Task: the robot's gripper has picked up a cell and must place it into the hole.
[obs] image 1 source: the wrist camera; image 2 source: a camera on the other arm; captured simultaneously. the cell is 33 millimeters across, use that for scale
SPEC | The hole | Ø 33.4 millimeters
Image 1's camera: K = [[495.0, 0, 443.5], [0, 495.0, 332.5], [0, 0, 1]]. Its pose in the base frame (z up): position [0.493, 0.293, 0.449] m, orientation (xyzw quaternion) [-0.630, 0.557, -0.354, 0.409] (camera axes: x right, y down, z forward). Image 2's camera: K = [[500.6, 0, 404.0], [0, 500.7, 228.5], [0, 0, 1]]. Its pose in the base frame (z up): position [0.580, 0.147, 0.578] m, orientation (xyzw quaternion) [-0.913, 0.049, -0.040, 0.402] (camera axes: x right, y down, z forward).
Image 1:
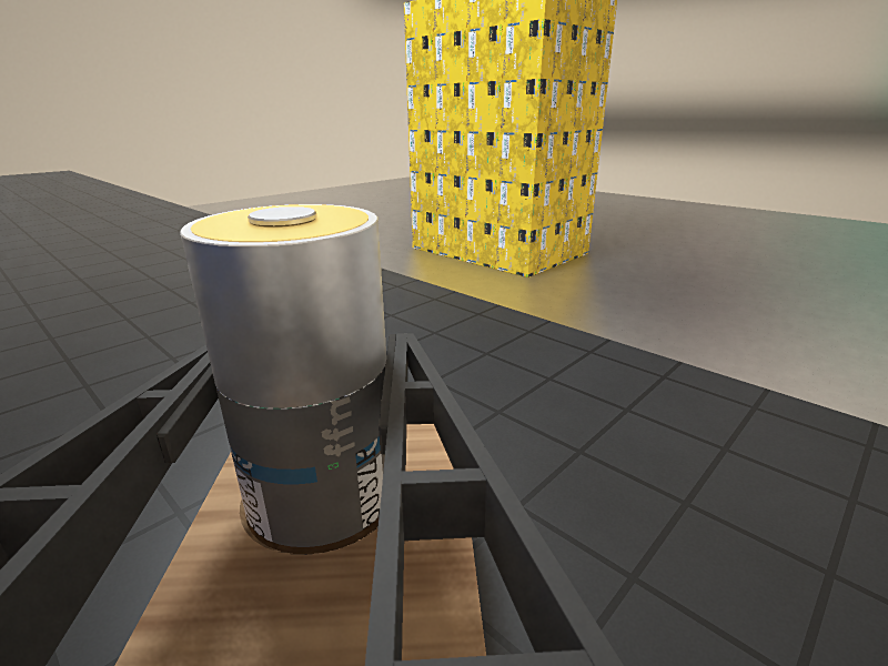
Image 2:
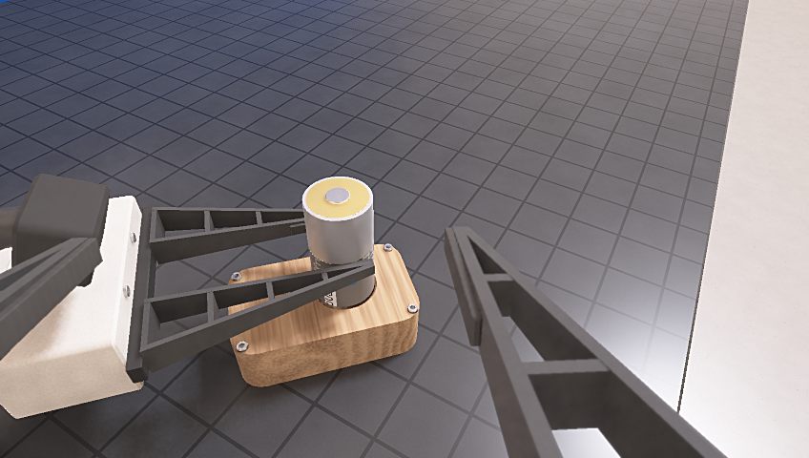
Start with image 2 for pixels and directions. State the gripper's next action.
It's lined up and straight, so push it straight in.
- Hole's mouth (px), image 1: x=322, y=490
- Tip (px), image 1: x=322, y=489
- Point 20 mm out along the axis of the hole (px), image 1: x=312, y=416
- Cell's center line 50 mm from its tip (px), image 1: x=292, y=279
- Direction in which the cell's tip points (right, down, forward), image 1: [0.01, 0.91, 0.42]
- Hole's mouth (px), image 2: x=344, y=284
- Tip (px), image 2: x=344, y=283
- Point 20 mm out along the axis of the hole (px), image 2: x=342, y=258
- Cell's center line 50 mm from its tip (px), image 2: x=339, y=214
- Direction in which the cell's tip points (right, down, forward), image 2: [-0.03, 0.74, 0.67]
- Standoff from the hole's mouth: 0.2 mm
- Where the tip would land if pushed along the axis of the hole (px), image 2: x=344, y=283
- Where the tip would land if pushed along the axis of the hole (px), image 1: x=322, y=490
